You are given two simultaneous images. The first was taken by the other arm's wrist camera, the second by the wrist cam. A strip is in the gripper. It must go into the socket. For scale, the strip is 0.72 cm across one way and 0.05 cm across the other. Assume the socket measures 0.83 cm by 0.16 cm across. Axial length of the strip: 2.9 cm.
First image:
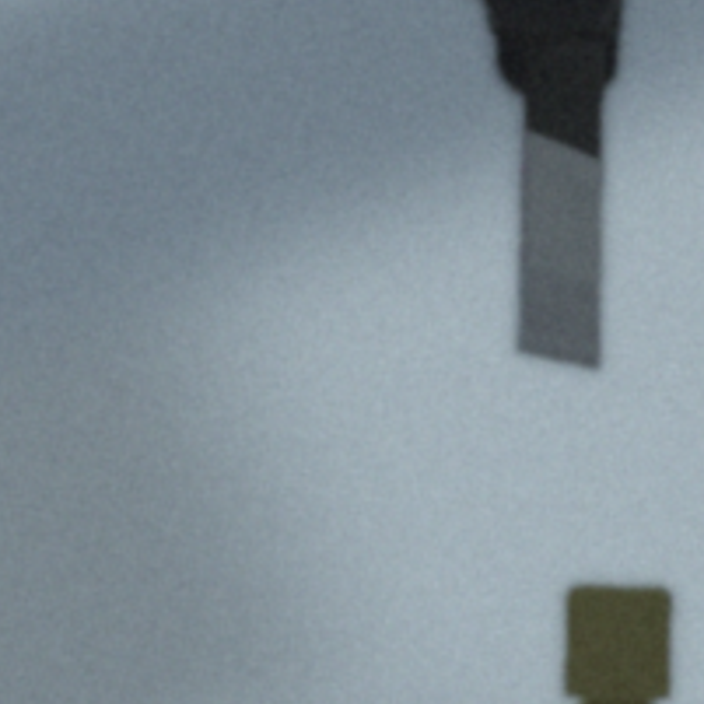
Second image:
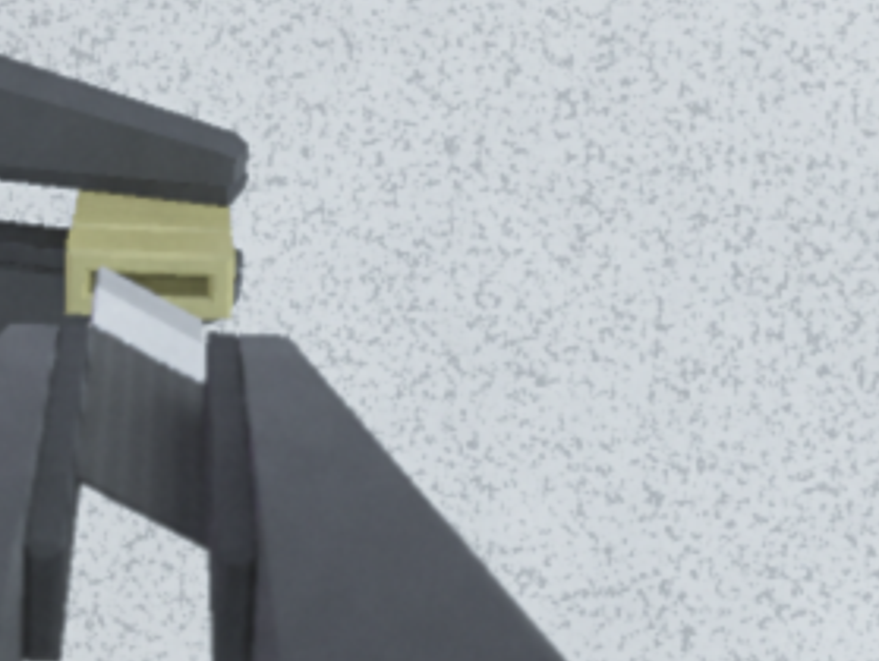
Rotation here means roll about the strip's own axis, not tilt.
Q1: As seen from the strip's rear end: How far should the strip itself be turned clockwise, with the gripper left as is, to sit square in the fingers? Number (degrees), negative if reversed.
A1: -28
